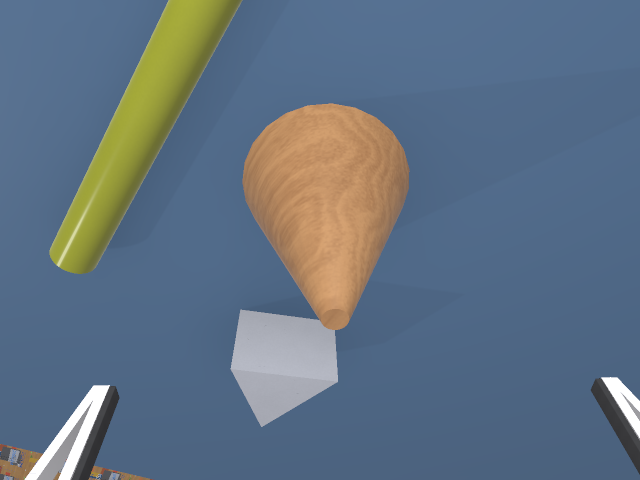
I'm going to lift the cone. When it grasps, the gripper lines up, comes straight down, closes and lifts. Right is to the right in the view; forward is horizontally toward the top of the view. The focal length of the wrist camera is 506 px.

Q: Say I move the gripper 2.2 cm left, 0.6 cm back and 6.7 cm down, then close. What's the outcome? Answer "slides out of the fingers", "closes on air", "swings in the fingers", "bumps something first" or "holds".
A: holds
